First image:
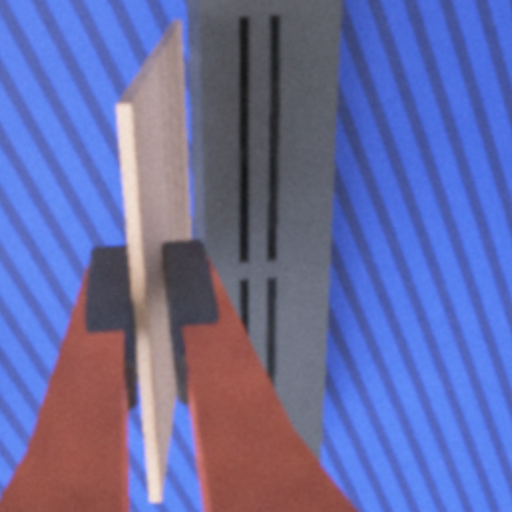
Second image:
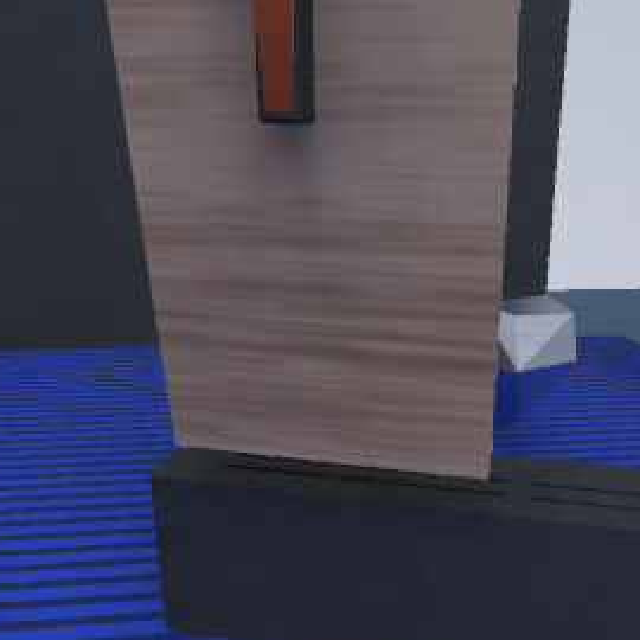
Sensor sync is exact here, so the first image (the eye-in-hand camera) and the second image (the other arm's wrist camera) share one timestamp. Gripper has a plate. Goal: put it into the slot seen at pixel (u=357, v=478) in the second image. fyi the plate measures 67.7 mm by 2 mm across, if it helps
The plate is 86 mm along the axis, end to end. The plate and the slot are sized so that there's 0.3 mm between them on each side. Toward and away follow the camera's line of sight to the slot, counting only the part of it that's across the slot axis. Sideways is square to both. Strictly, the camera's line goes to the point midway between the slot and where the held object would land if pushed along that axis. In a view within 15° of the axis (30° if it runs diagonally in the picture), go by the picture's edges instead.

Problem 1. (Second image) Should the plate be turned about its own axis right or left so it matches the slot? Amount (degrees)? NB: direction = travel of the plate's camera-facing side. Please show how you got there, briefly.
Across its leading end, its midline runs from [181, 444] to [484, 477]
Matched to the slot, that would run from [182, 443] to [484, 478]
So it's rolled about 1° right
Answer: 1° left
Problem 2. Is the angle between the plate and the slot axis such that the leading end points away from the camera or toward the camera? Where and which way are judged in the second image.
away
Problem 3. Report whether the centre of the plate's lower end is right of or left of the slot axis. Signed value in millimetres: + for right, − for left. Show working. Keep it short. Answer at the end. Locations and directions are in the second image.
Leading end at [326, 460], slot at [357, 478]
Gap along the axis ≈ 10.7 mm
Pushed straight in, it lands at [327, 507]
Its miss has a component of 29.9 px left
Scale that way ≈ 4.48 px/mm
Offset = 29.9 / 4.48 = 6.7 mm
Answer: -6.7
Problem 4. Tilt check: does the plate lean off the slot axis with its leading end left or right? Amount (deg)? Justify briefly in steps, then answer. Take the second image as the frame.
Leading end at [326, 460]
50 mm back along its center line: [313, 216]
If it were straight, that would be at [322, 210]
The difference has a component of 7.6 px left
At about 5.5 px/mm, that's 7.6 / 5.5 = 1.4 mm
Its rear end leans asin(1.4 / 50) = 2° that way, so its leading end points right
Answer: 2° right
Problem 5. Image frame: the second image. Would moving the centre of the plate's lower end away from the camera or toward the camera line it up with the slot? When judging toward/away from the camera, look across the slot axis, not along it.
away
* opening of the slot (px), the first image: [244, 148]
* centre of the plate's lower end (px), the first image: [184, 156]
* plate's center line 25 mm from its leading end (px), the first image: [175, 189]
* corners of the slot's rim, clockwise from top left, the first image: [238, 18], [248, 18], [249, 261], [240, 261]
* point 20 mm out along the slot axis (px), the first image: [256, 169]
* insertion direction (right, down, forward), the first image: [-0.07, -0.39, 0.92]
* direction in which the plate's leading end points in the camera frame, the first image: [0.08, -0.41, 0.91]
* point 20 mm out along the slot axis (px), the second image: [356, 395]
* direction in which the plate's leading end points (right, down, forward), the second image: [0.01, 0.87, 0.48]
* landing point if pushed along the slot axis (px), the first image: [181, 145]
